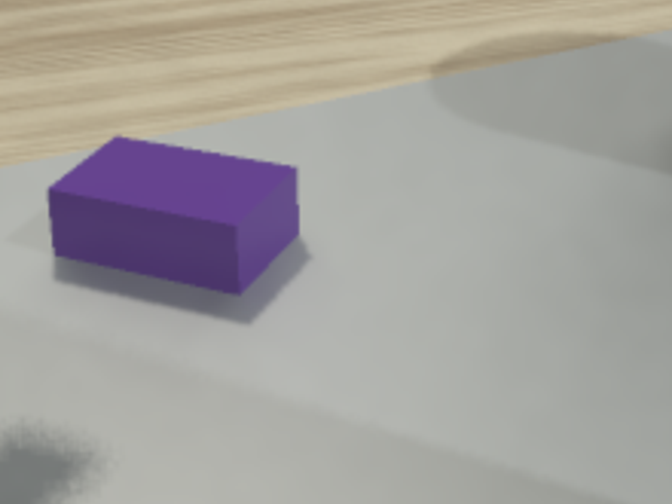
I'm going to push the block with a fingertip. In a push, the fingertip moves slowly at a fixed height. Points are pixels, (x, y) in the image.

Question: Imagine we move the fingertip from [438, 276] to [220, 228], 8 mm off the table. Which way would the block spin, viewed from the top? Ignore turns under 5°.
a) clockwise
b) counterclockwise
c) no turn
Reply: c
